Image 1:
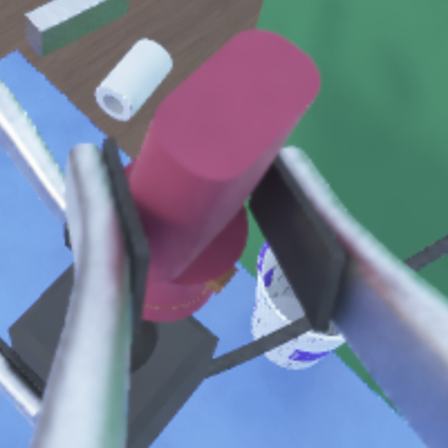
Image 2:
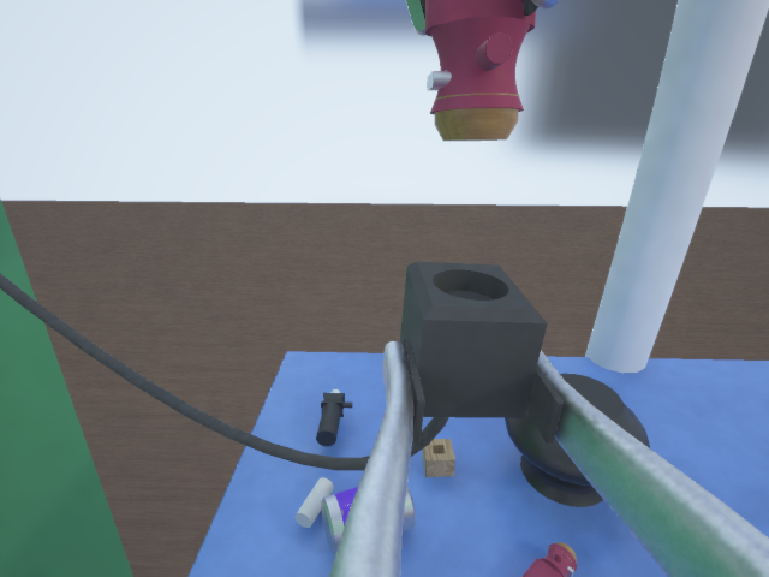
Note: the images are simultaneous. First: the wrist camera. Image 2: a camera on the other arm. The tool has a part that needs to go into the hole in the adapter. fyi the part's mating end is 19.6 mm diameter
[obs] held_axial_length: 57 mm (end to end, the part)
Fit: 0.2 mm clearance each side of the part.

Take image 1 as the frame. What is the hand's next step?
Swing the part's rear end 9° left, pivoting on its tip. Shift the part 6 mm left and 1 mm away from the camera. Then guide it straight in.
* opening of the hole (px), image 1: (110, 327)
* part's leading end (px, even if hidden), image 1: (148, 269)
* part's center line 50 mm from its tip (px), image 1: (224, 128)
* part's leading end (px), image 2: (474, 140)
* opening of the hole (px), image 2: (470, 284)
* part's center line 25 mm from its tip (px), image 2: (479, 23)
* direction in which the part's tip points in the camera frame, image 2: [0.02, 0.96, 0.29]
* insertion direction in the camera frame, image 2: [-0.07, 0.91, 0.41]
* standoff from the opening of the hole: 35 mm
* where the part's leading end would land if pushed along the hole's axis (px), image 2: (455, 275)
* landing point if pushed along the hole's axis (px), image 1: (140, 336)
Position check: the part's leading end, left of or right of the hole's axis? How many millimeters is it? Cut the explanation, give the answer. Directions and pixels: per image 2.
left, 4 mm
